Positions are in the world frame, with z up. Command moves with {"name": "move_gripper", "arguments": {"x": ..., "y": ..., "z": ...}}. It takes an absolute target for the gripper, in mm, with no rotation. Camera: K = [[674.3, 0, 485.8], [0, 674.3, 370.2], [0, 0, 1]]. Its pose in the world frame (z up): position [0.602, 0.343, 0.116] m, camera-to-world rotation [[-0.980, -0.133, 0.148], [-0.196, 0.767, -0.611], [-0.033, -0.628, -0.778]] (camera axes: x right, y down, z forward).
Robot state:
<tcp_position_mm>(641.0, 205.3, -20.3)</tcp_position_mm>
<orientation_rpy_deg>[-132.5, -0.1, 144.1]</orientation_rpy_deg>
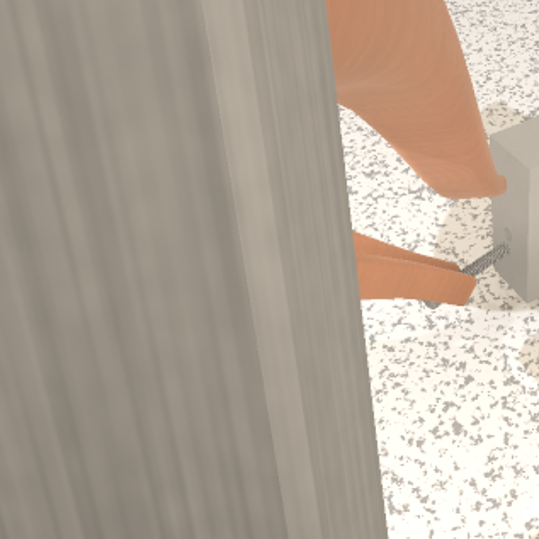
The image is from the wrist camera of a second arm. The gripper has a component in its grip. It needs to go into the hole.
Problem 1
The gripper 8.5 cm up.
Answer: {"name": "move_gripper", "arguments": {"x": 641.0, "y": 205.3, "z": 64.7}}
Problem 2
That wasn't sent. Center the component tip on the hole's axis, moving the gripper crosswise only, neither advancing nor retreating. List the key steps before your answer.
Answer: Now at (641.0, 205.3, -20.3)
Move by (0.2, -0.3, 4.3)
x: 641.0 + 0.2 = 641.2
y: 205.3 - 0.3 = 205.0
z: -20.3 + 4.3 = -16.0
Answer: {"name": "move_gripper", "arguments": {"x": 641.2, "y": 205.0, "z": -16.0}}
